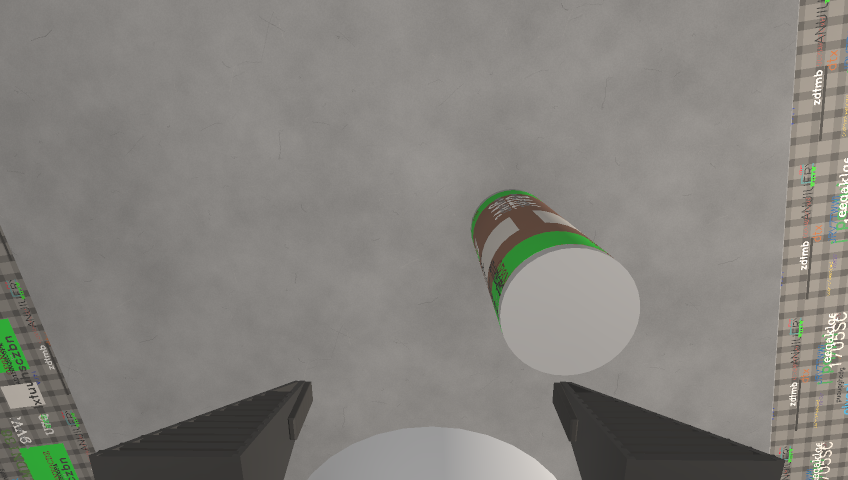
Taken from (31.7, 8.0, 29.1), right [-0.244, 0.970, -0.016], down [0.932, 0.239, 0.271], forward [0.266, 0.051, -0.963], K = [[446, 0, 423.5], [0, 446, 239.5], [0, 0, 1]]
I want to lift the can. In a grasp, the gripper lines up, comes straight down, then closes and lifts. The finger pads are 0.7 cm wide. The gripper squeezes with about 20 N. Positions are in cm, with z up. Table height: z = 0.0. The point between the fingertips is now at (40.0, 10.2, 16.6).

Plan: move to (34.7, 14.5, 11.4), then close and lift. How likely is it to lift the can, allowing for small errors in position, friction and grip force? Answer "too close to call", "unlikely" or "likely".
unlikely

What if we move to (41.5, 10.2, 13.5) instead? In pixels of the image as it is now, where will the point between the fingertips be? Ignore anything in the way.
(422, 375)

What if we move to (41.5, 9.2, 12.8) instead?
(401, 362)
